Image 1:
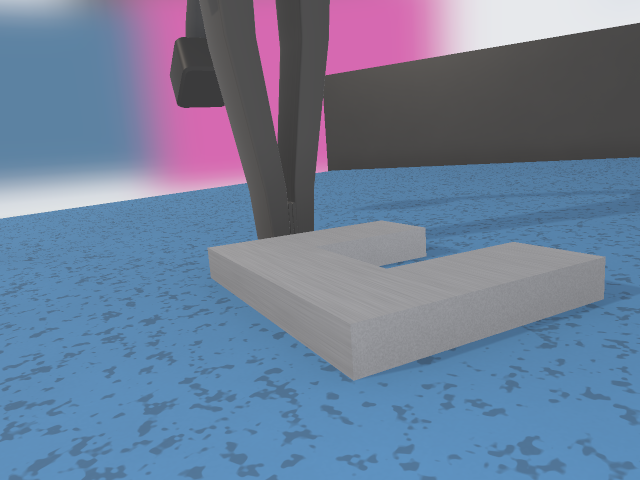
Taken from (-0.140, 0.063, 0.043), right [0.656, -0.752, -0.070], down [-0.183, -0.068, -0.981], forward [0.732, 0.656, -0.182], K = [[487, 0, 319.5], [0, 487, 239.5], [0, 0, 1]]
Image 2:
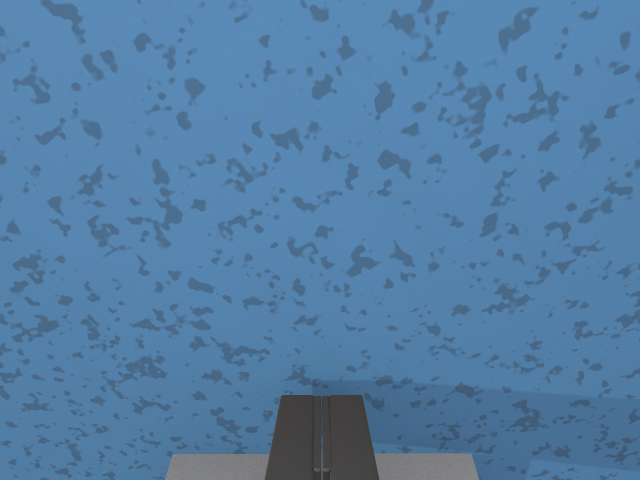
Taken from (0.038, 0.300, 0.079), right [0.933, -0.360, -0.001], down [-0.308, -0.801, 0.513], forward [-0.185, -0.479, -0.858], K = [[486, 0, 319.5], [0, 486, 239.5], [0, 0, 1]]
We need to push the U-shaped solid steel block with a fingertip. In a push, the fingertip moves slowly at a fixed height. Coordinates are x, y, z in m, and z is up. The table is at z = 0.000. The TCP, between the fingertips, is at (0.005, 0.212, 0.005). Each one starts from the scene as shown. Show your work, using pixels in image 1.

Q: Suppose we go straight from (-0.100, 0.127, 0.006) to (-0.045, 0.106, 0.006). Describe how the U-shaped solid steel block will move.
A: Center of mass: (359, 272)
Path: (193, 399) to (470, 318)
Looking along the push, its line passes 0.049 m right of the center of mass.
Pushing on the right turns it counterclockwise.
Answer: It slides, and turns counterclockwise by about 25° (seen from above).

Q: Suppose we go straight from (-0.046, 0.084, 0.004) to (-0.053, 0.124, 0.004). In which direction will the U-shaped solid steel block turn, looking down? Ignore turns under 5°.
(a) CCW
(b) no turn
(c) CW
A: Center of mass: (359, 272)
Path: (580, 346) to (381, 319)
Looking along the push, its line passes 0.033 m left of the center of mass.
Pushing on the left turns it clockwise.
Answer: c
